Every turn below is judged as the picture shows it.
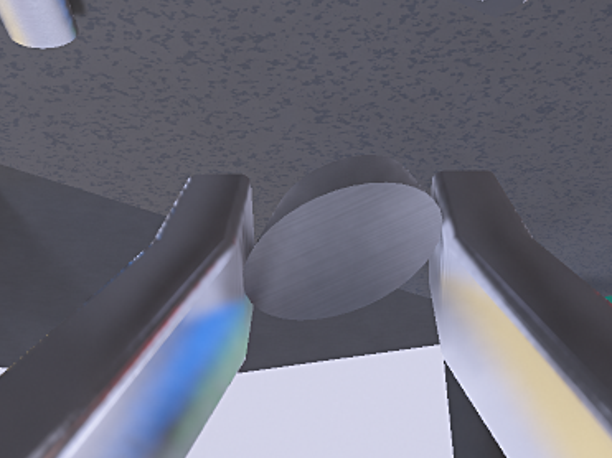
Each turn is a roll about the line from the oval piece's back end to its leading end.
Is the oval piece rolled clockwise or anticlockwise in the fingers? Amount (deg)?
anticlockwise, 23°
